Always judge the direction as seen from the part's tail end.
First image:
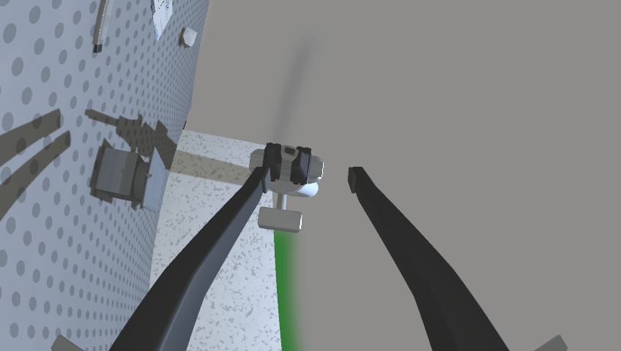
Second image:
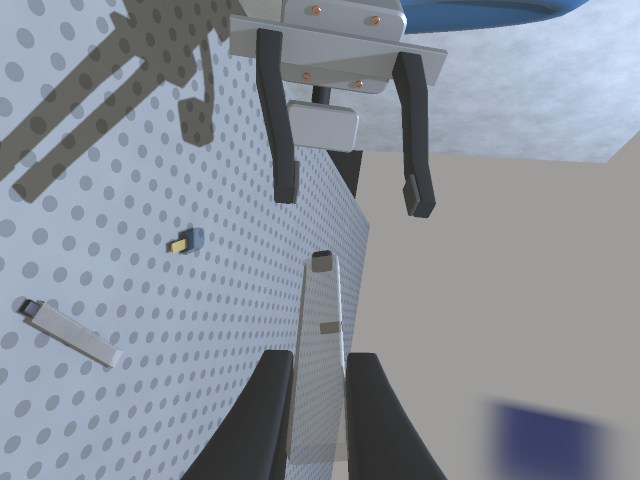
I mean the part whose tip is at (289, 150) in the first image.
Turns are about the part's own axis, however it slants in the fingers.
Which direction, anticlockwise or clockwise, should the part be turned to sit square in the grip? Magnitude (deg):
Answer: 10° clockwise

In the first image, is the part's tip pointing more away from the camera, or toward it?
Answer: toward

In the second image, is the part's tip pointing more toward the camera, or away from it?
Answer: away
